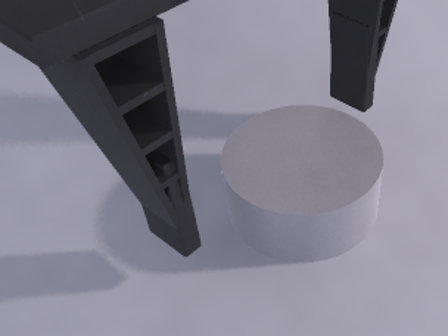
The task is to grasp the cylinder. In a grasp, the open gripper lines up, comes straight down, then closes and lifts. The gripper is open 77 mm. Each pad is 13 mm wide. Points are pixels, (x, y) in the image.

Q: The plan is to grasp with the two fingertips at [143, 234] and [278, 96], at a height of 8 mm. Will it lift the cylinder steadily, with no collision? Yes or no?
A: No
